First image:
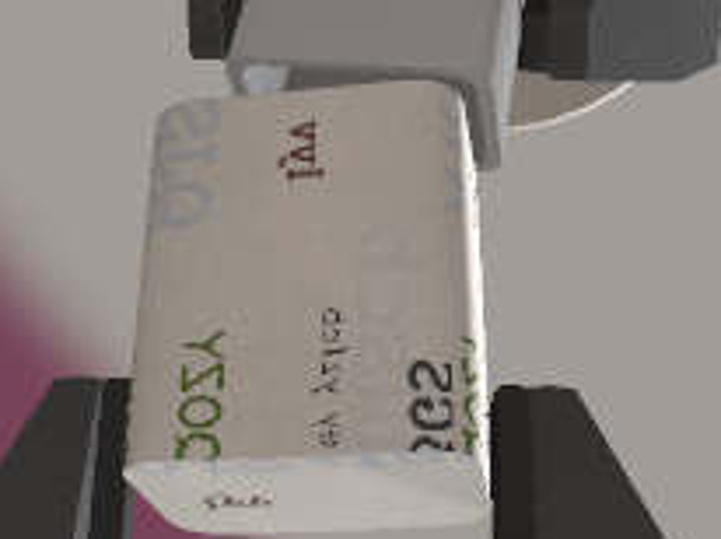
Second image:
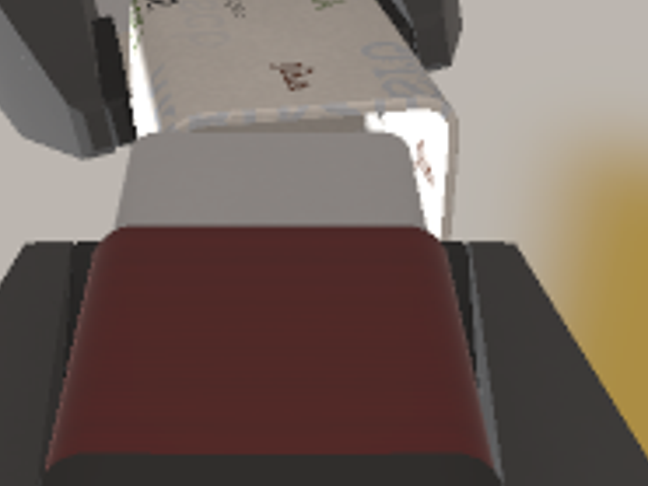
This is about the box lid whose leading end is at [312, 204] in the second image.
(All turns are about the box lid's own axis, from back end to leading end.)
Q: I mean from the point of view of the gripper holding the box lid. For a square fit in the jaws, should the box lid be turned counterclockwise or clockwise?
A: clockwise
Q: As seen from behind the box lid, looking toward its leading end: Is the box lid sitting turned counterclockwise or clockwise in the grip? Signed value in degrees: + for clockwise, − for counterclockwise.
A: -11
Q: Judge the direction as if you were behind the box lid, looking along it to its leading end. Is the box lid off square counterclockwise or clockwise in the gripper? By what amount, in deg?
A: 11° counterclockwise
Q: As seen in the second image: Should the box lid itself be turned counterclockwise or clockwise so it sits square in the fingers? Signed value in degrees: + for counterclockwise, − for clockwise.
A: 11
